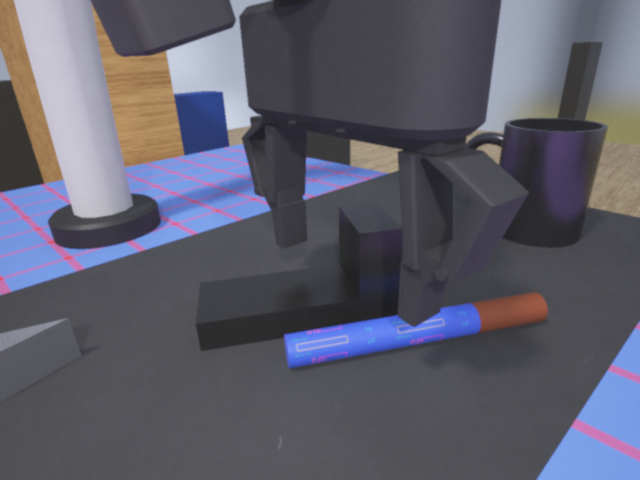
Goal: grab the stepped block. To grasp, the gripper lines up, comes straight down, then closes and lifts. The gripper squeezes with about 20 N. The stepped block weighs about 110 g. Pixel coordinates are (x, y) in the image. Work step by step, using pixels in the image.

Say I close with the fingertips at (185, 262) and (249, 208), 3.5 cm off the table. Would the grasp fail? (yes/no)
Way in: clear.
Between the pads: nothing. They close 1.8 cm short of it.
Answer: yes
